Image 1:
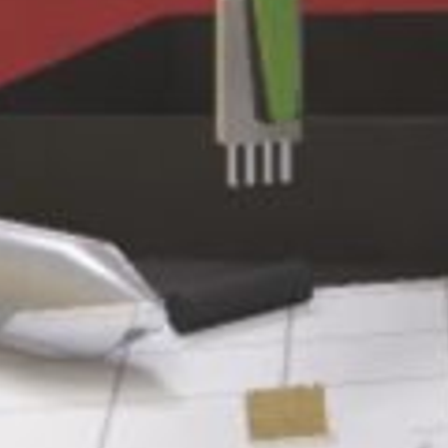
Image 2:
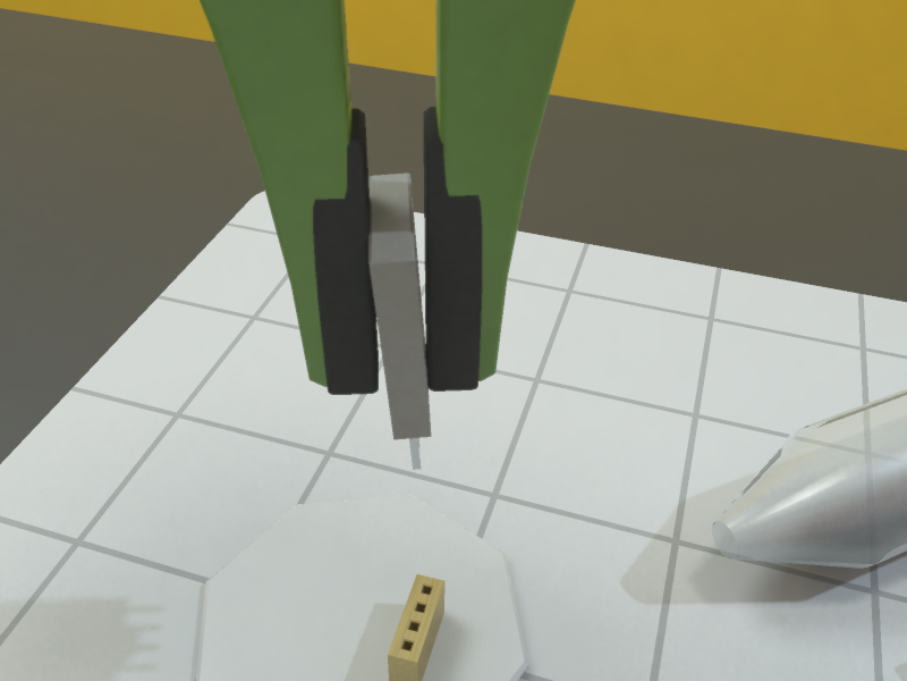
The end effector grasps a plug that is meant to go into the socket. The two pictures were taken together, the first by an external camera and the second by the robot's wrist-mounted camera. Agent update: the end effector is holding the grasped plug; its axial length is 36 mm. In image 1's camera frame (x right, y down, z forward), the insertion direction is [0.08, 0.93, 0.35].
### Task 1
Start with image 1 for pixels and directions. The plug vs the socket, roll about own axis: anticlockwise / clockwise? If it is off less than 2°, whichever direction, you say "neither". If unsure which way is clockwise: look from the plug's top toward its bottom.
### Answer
anticlockwise
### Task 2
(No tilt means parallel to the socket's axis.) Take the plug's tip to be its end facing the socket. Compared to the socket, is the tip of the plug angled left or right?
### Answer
Left.
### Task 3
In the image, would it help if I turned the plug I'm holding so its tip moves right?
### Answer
Yes
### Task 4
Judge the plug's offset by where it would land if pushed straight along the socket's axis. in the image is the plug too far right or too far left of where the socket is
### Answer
too far left
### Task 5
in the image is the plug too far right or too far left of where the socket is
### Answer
too far left
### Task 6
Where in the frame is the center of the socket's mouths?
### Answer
(283, 390)
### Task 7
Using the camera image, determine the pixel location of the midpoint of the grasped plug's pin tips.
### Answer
(259, 182)
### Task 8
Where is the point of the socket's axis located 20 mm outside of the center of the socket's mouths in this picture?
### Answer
(273, 289)
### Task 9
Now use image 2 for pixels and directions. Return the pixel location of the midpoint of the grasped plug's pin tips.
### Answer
(415, 434)
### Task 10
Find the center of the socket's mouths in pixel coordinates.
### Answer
(417, 616)
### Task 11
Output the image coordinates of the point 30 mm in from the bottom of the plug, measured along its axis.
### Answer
(395, 256)
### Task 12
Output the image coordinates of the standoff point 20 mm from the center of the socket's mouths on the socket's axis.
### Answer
(415, 537)
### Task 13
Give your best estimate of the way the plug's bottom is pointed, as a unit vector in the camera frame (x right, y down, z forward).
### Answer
[0.04, 0.71, 0.70]
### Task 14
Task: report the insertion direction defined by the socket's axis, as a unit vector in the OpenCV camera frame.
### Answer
[-0.01, 0.76, 0.64]
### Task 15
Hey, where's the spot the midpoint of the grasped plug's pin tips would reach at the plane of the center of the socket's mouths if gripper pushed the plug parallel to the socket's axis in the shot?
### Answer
(418, 611)
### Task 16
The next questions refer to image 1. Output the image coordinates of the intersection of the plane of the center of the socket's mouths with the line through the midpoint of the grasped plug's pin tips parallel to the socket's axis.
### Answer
(279, 390)
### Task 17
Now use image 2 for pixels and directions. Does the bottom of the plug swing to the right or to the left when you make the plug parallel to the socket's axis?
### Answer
left
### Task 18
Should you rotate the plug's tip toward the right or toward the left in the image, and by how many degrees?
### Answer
Toward the left, 3.4°
